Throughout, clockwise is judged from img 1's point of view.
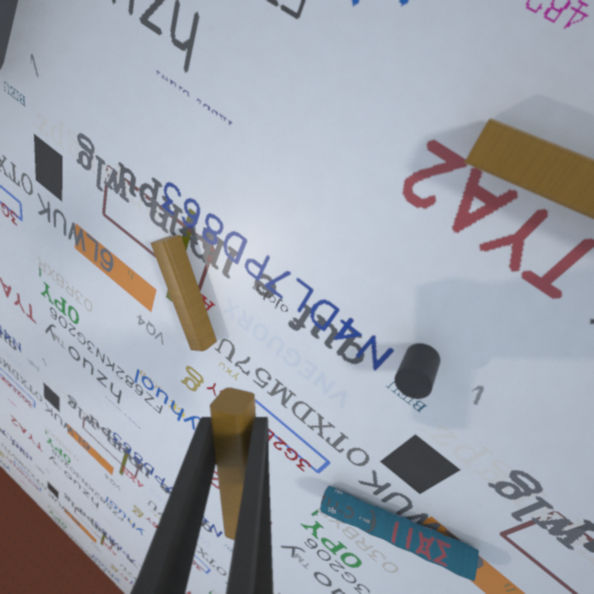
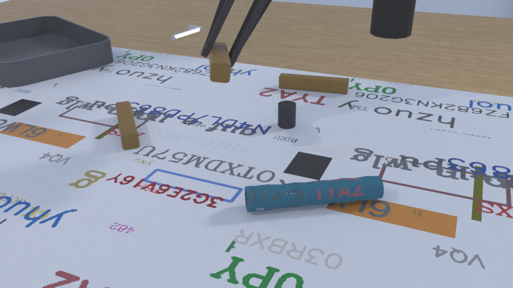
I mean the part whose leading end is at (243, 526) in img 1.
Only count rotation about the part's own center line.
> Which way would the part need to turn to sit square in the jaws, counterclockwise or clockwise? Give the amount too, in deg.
Counterclockwise, 20°
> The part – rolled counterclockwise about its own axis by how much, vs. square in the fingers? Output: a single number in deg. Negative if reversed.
-20
